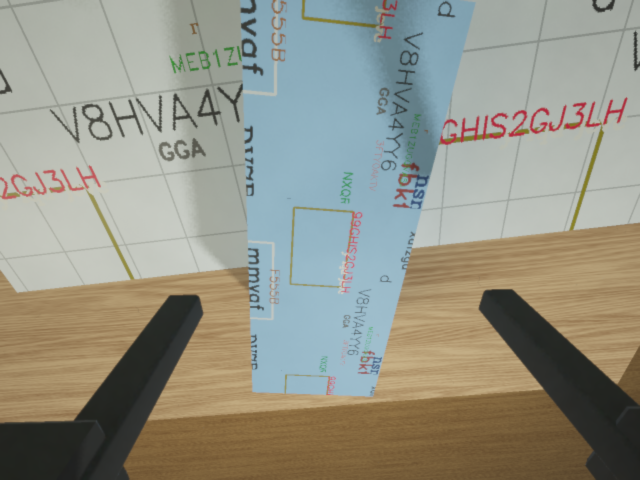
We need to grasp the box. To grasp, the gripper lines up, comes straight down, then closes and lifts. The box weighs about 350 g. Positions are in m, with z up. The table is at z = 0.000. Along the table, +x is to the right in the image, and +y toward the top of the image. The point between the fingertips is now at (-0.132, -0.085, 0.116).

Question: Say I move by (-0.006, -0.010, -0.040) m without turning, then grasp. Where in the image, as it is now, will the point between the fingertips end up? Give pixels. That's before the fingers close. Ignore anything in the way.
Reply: (322, 268)

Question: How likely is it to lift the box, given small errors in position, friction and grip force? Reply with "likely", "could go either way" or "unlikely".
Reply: likely
